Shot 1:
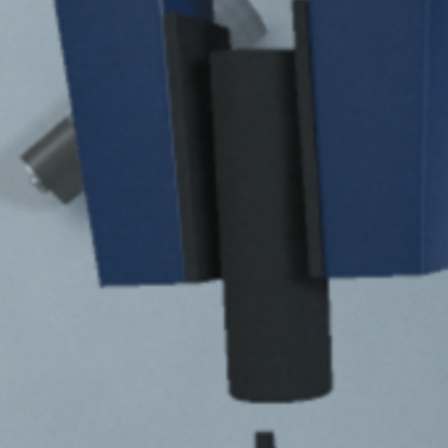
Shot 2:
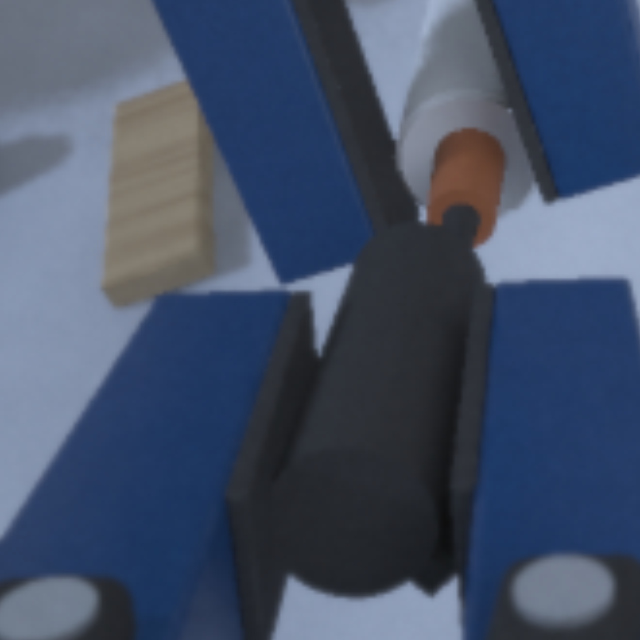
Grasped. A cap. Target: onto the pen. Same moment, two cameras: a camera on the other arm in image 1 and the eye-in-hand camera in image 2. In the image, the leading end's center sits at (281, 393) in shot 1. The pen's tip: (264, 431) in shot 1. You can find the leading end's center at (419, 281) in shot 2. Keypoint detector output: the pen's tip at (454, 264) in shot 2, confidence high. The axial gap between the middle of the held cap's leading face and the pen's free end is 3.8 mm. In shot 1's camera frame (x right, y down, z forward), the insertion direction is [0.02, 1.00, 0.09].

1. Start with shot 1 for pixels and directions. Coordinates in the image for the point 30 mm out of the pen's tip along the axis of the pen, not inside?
(254, 118)
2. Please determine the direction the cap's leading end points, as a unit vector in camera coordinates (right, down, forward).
[0.02, 0.98, 0.19]
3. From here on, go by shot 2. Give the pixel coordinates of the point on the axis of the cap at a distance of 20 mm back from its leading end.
(379, 420)
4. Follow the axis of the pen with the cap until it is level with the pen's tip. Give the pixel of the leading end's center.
(424, 255)
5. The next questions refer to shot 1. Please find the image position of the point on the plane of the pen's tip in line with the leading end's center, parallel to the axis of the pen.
(282, 433)
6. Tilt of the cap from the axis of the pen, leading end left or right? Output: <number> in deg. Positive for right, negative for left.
+0.9
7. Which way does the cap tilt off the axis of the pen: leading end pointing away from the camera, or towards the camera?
away
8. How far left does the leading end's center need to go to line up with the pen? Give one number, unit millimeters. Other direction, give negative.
+2
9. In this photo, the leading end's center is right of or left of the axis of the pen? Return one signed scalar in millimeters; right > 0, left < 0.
+2
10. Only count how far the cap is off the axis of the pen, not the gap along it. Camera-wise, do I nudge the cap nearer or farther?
farther
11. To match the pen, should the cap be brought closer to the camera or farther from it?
Farther
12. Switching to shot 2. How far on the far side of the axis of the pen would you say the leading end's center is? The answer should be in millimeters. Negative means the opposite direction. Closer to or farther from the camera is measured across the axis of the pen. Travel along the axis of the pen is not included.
0
